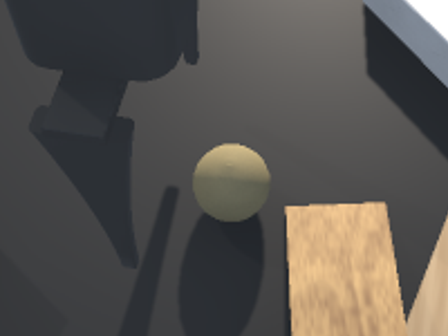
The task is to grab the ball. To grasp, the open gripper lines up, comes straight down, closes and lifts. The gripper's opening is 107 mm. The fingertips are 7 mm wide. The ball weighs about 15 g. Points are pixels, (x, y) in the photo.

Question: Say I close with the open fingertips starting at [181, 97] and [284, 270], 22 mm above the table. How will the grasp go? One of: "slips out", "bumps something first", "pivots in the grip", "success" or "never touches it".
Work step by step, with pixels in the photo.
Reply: Way in: clear.
The fingers overlap it by 14 mm from their tips.
Width at the pads: 35 mm
Once gripped, the pads press on it about 10° from head-on.
Weight: about 15 g
Center of mass: [231, 182], 0 mm horizontally from the middle of where it's gripped
The pads can hold that.
Answer: success
